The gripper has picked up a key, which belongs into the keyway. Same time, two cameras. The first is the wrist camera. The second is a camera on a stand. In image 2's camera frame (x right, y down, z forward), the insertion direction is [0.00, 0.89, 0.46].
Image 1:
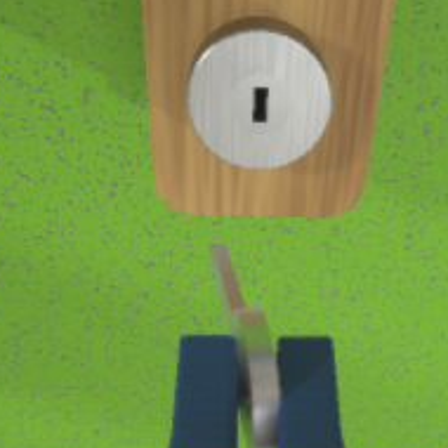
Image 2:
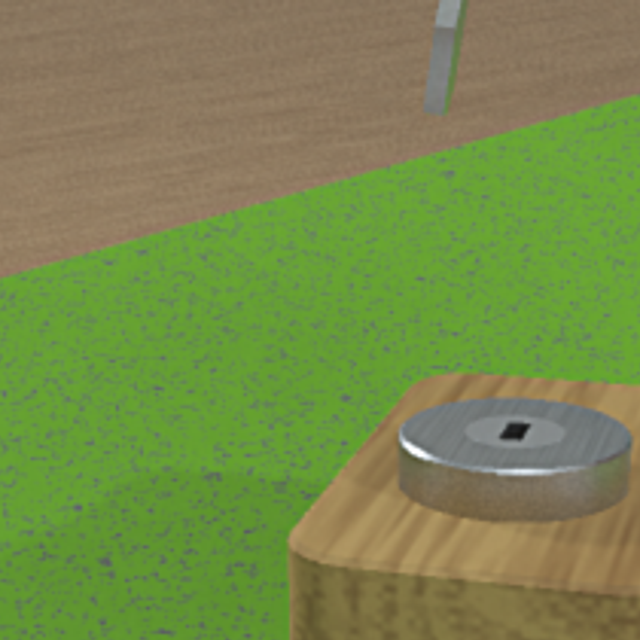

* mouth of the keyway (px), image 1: [260, 104]
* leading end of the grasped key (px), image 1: [216, 253]
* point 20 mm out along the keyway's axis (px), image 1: [266, 154]
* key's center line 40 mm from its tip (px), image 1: [255, 383]
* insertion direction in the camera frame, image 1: [-0.09, -0.72, 0.69]
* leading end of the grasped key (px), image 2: [434, 114]
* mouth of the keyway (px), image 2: [515, 431]
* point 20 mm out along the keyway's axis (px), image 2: [522, 271]
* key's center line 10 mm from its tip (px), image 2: [450, 19]
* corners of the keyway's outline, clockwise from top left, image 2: [508, 422], [531, 423], [521, 441], [497, 439]
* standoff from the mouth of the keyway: 38.8 mm
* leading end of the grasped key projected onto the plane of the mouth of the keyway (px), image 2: [428, 446]
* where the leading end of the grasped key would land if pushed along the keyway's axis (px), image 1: [214, 142]

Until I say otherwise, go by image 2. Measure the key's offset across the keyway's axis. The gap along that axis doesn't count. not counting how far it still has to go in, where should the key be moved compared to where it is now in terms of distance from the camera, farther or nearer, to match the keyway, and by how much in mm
farther, 6.6 mm

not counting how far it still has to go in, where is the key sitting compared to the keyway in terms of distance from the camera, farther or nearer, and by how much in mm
nearer, 6.6 mm

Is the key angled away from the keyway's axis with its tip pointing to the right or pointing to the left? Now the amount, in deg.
left, 8 degrees
